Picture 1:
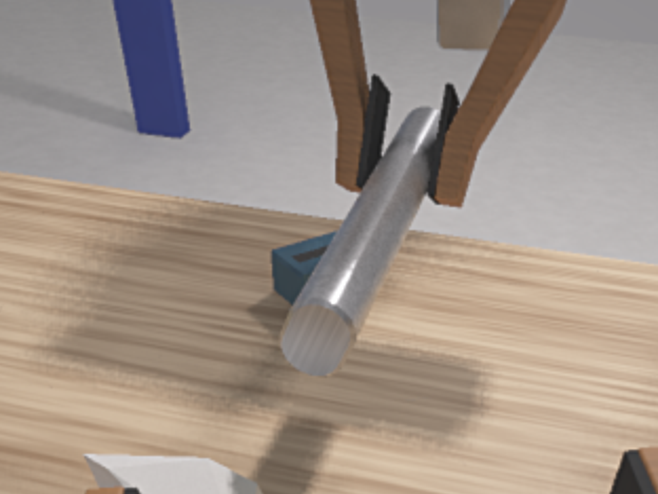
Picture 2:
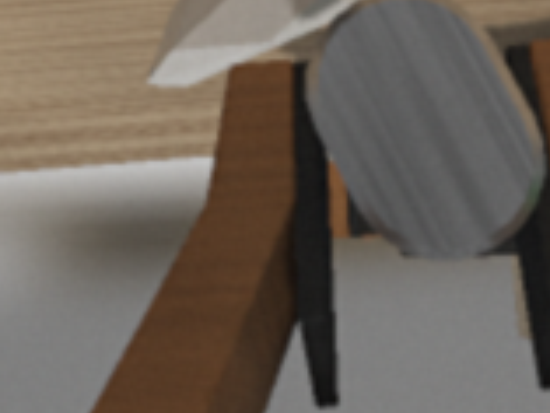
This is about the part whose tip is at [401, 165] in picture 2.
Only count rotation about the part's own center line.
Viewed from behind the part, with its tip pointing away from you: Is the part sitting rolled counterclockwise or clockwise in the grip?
counterclockwise
